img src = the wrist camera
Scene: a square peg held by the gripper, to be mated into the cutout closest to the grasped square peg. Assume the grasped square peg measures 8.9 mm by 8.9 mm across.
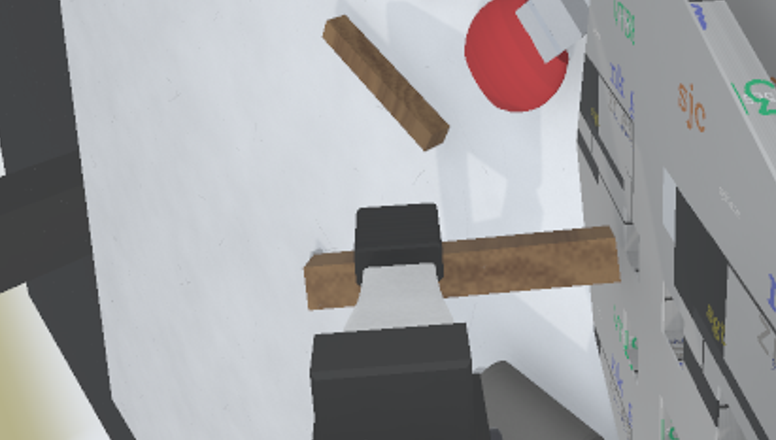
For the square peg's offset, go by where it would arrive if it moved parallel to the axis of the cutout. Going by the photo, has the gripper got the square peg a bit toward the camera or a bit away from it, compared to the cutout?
A bit away from the camera, 4 mm.
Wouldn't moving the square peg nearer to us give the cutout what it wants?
Yes
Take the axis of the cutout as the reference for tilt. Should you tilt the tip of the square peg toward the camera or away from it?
away
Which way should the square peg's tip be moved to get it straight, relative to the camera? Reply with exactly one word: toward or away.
away
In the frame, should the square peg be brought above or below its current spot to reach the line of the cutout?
Above
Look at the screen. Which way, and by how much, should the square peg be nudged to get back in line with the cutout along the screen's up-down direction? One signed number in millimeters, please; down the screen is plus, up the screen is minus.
-1 mm
